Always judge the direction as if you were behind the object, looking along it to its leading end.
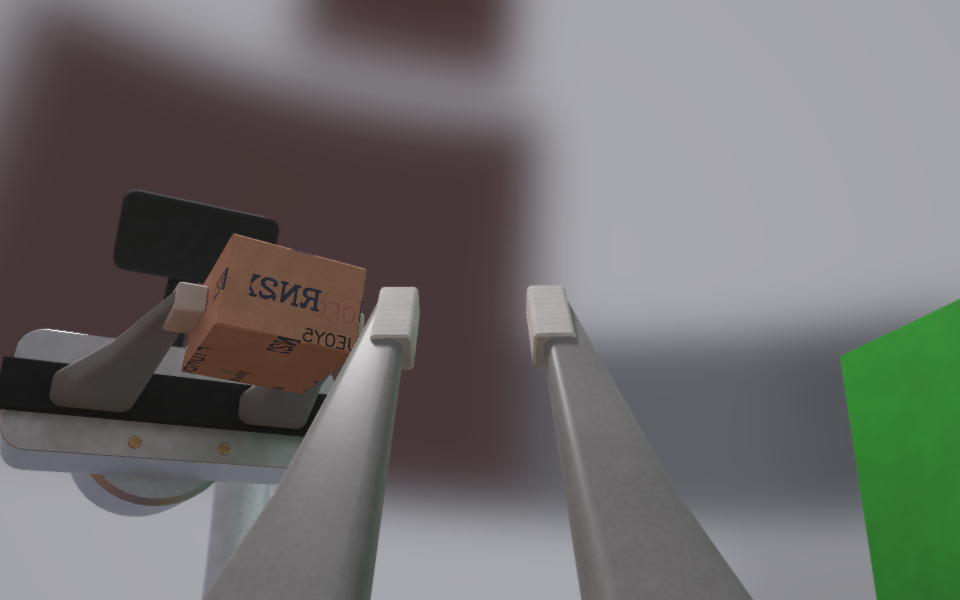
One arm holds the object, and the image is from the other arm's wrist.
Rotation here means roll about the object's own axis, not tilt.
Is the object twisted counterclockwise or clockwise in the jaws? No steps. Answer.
counterclockwise
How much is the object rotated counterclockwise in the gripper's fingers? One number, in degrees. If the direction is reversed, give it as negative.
4.3
